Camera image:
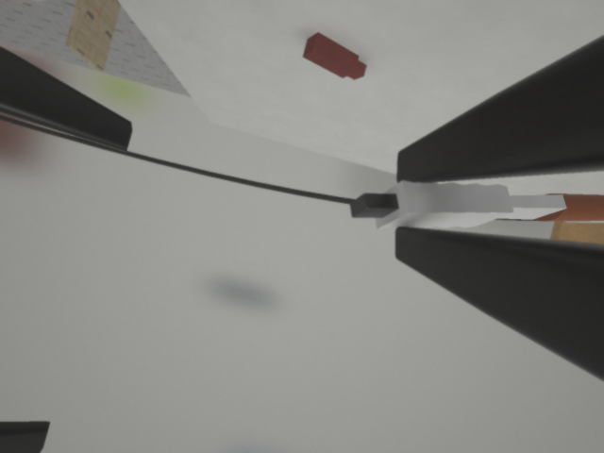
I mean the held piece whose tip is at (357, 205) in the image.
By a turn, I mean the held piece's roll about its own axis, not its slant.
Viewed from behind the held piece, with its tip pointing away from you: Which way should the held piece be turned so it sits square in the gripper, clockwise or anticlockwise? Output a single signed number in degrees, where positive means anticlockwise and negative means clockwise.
+19
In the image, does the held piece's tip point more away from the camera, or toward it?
toward
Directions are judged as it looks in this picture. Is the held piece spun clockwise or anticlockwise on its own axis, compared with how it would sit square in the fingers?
anticlockwise
